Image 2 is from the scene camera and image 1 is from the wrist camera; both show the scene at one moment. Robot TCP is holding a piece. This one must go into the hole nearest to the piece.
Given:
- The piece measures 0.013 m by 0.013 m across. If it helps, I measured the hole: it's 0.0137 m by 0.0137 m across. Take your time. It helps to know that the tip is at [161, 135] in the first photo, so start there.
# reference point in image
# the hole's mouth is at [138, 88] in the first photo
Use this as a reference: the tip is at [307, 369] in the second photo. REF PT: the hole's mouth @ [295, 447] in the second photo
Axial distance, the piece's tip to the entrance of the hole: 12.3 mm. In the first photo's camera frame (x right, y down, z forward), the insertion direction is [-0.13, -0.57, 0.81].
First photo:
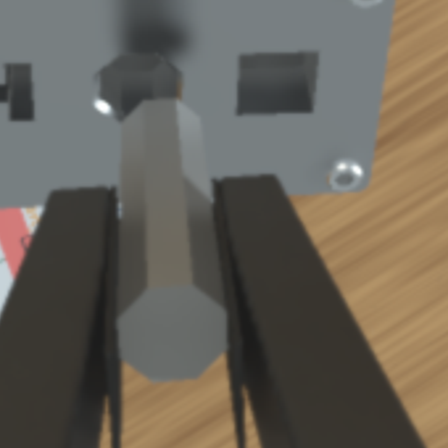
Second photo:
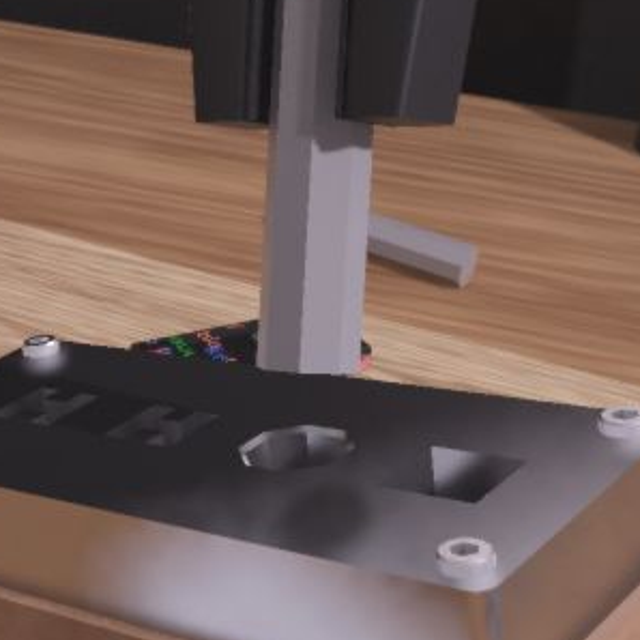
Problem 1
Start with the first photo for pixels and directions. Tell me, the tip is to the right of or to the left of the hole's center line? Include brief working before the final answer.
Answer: Tip at [161, 135], hole at [138, 88]
Gap along the axis ≈ 12.3 mm
Pushed straight in, it lands at [158, 88]
Its miss has a component of 20.4 px to the right
Scale that way ≈ 5.81 px/mm
Offset = 20.4 / 5.81 = 3.5 mm
Answer: right
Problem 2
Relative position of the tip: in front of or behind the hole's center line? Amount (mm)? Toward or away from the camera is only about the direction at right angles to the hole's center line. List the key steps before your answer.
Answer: The first photo: tip at [161, 135], hole at [138, 88]
The second photo: tip at [307, 369], hole at [295, 447]
Let g be the gap along the axis, d the offset away from the first photo's camera, and s the offset to the right in the first photo
s ≈ 3.5 mm
In the first photo it looks 8.0 mm out along the axis: 0.64 g + 0.77 d - 0.01 s = 8.0
In the second photo it looks 10.5 mm out along the axis: 0.92 g - 0.32 d - 0.22 s = 10.5
Solving: g = 12.3 mm, d = 0.2 mm
Answer: 0.2 mm behind
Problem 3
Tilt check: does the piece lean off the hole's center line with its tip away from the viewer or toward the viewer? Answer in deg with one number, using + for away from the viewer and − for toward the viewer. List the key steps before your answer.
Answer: If it were straight, the piece would be seen about 42° from end-on
It's seen about 24° from end-on
Its back end leans 42 - 24 = 18° toward the viewer, so its tip points away from the viewer
Answer: 18
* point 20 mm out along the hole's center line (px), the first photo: [141, 169]
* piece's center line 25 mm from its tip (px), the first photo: [165, 204]
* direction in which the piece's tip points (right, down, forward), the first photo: [-0.12, -0.29, 0.95]
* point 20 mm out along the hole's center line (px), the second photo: [279, 314]
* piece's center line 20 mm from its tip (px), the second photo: [315, 224]
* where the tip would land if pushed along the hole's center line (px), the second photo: [316, 451]
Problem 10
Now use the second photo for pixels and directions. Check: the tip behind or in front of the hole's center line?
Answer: in front
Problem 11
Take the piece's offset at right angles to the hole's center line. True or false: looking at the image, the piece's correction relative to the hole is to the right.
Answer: False
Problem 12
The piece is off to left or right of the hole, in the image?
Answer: Right
